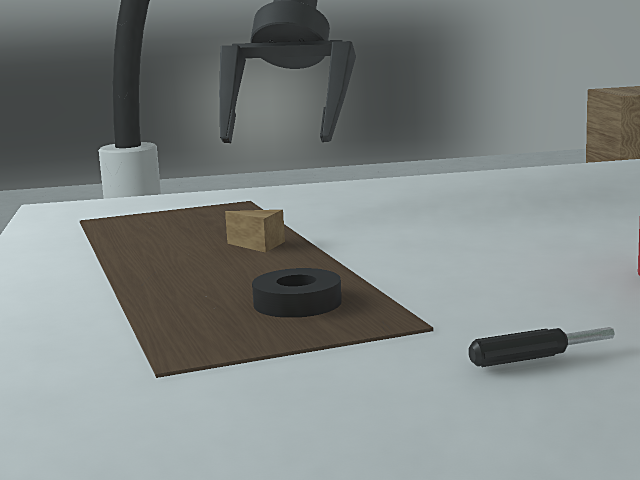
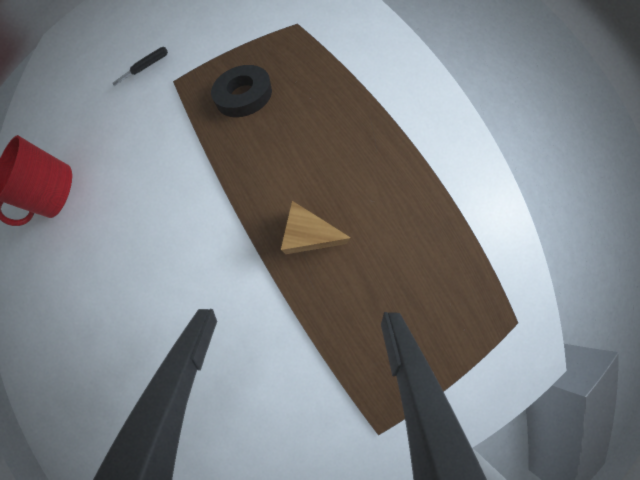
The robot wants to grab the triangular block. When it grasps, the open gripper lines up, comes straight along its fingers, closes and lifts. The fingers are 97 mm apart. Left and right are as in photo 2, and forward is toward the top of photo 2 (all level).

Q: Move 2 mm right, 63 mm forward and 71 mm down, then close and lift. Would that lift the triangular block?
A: Yes

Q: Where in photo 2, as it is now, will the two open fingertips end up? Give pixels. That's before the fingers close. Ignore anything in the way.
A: [249, 233] and [361, 234]

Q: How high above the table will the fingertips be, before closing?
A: 24 mm

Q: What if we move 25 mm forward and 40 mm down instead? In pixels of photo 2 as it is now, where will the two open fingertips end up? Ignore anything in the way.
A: [235, 275] and [368, 276]

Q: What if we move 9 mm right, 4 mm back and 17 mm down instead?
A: [237, 318] and [389, 319]

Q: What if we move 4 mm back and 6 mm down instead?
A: [219, 321] and [379, 324]

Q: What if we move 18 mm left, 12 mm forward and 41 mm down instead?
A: [213, 291] and [343, 295]

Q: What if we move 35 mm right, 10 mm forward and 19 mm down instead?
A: [278, 298] and [424, 296]

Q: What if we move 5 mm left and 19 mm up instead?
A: [194, 317] and [381, 323]

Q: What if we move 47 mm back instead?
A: [218, 387] and [379, 392]

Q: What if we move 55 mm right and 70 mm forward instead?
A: [309, 197] and [457, 203]
